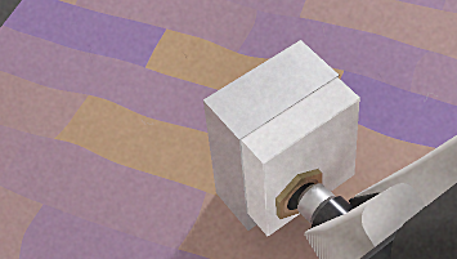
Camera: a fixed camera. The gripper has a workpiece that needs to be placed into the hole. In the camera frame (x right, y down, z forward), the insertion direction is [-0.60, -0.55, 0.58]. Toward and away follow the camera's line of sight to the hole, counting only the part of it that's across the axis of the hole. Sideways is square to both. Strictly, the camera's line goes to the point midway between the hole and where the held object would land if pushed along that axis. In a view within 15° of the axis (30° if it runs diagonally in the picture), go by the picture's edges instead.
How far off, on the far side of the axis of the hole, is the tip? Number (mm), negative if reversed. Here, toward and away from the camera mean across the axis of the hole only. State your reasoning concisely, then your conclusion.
Tip at (307, 194), hole at (301, 196)
Gap along the axis ≈ 3.6 mm
Pushed straight in, it lands at (302, 189)
Its miss has a component of 4.2 px to the near side
Scale that way ≈ 0.87 px/mm
Offset = 4.2 / 0.87 = 4.8 mm
Answer: -4.8

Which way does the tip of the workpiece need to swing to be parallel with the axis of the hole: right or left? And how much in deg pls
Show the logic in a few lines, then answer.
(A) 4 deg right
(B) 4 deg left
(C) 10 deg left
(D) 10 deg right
Tip at (307, 194)
10 mm back along its center line: (321, 208)
If it were straight, that would be at (320, 209)
The difference has a component of 1.4 px right
At about 2.14 px/mm, that's 1.4 / 2.14 = 0.7 mm
Its rear end leans asin(0.7 / 10) = 4° that way, so its tip points left
Answer: A

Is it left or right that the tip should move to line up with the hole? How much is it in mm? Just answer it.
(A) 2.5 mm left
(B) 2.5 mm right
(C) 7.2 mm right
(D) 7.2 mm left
A

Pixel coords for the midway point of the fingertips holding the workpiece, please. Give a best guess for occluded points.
(340, 228)

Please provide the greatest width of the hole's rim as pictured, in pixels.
37 px

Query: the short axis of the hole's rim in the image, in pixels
15 px

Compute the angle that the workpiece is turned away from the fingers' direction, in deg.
57 deg

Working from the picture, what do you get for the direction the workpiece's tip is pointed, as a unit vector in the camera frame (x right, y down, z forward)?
[-0.65, -0.51, 0.56]

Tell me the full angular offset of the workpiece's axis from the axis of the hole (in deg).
4 deg
